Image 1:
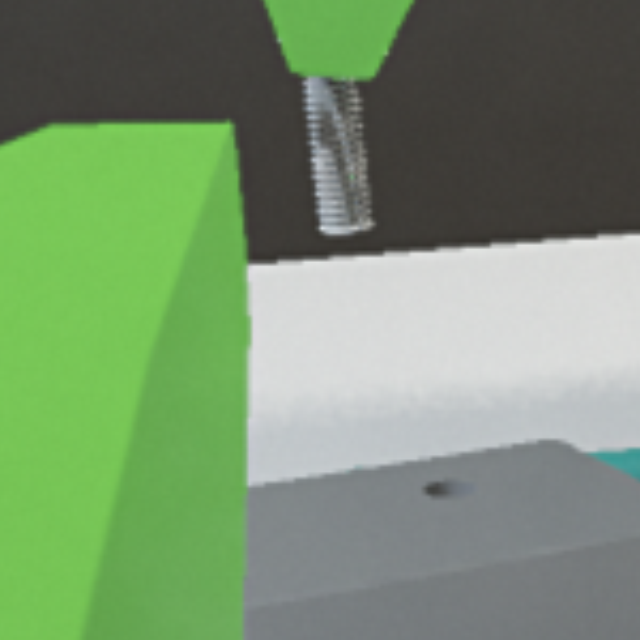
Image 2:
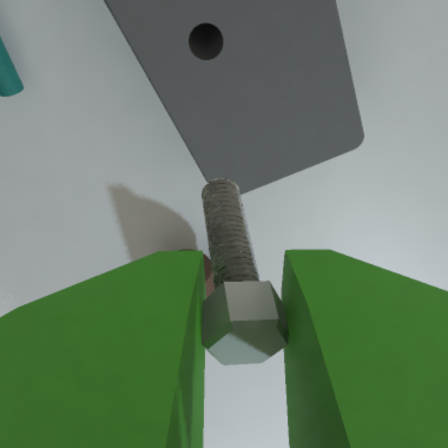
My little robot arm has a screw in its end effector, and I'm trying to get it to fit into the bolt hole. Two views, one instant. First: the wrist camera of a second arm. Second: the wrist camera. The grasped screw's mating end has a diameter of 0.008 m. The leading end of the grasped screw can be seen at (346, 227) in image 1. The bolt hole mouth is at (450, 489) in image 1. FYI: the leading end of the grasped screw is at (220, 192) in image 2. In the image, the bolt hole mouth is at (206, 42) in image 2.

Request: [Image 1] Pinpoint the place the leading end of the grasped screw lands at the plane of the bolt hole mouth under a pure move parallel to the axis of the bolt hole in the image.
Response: (357, 492)
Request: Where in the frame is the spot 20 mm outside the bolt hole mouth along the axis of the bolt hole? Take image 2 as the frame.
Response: (211, 78)
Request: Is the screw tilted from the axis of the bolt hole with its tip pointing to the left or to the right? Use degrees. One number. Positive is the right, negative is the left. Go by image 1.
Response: +4
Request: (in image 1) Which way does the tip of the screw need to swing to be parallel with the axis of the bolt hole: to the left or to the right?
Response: Left
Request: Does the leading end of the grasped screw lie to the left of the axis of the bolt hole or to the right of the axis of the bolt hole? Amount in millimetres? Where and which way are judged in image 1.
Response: Left, 14.0 mm
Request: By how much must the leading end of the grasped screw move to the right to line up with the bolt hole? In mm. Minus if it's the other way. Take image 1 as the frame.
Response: +14.0
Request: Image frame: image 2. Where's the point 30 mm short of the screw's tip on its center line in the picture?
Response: (242, 314)
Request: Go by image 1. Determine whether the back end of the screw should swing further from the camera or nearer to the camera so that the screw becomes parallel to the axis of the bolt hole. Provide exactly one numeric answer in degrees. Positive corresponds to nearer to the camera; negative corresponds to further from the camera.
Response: -3
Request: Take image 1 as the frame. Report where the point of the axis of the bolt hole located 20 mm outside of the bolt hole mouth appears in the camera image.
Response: (446, 360)
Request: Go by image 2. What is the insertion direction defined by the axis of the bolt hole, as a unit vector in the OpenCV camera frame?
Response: [-0.09, -0.74, 0.66]
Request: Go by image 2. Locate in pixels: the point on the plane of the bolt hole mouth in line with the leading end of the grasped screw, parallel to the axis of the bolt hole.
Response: (208, 98)
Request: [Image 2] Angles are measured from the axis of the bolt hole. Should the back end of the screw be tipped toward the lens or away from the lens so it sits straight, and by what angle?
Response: Toward the lens, 4°
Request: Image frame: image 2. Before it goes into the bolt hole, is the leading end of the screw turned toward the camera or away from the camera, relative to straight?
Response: toward
